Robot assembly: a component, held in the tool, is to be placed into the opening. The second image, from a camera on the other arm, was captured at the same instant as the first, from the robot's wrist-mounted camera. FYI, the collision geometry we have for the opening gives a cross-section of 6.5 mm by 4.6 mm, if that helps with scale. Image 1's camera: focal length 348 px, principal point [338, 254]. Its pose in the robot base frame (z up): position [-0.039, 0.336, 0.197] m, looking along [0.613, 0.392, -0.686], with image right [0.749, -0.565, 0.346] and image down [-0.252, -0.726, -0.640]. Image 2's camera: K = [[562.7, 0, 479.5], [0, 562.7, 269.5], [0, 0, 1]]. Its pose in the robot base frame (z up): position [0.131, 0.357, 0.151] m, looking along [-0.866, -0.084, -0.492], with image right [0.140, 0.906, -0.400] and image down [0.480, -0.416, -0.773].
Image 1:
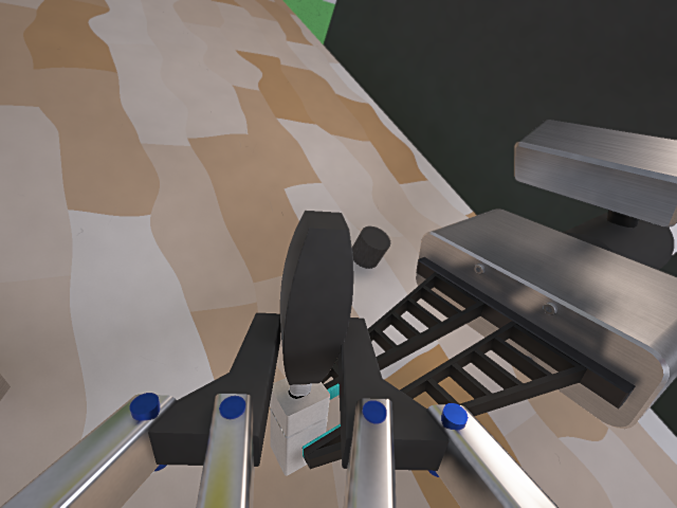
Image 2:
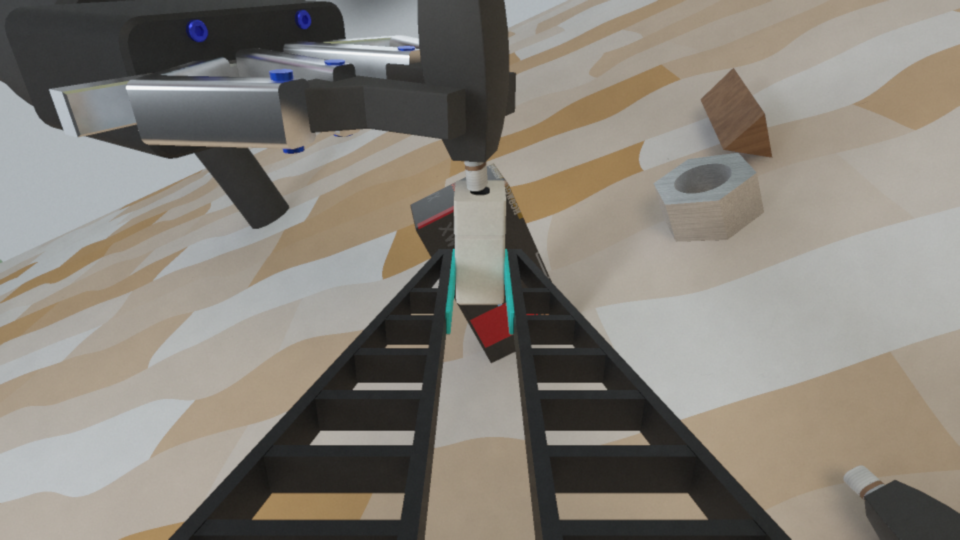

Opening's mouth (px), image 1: [299, 390]
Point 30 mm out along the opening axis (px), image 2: [479, 58]
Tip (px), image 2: [477, 186]
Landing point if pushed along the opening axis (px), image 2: [477, 190]

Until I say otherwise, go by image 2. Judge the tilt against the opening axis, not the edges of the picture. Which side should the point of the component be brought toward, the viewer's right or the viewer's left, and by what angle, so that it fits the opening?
The viewer's left, 5°

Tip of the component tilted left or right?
Right
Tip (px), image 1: [300, 389]
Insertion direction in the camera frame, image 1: [-0.09, 0.88, 0.47]

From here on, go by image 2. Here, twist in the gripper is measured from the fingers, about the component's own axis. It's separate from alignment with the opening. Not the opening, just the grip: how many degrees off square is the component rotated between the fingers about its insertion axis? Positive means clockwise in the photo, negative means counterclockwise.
-10°

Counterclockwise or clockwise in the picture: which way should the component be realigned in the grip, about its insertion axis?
clockwise
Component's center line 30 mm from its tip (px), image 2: [466, 54]
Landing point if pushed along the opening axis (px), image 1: [300, 392]
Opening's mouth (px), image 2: [479, 190]
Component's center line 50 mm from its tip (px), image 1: [323, 237]
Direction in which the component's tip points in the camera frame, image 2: [0.08, 0.86, 0.51]

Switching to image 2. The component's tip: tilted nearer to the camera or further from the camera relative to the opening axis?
Further

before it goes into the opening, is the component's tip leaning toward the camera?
no
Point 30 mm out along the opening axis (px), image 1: [304, 306]

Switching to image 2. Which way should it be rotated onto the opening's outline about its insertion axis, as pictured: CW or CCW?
CCW

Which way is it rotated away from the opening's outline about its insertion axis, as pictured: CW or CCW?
CW
